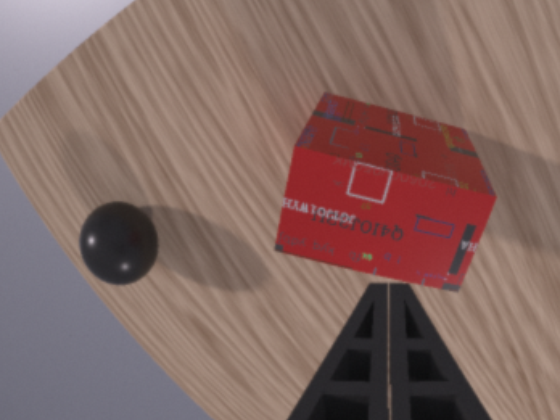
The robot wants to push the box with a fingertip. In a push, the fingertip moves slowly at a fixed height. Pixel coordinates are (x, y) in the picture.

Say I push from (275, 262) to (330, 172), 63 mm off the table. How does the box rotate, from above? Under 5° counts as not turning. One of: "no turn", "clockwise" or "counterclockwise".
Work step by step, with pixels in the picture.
In the picture, it goes mostly up.
The center of mass is at (383, 181). Projected to the push's height, it's at (382, 195).
The push's line passes left of the center of mass.
Pushing up, left of the center of mass, turns it clockwise.
Answer: clockwise
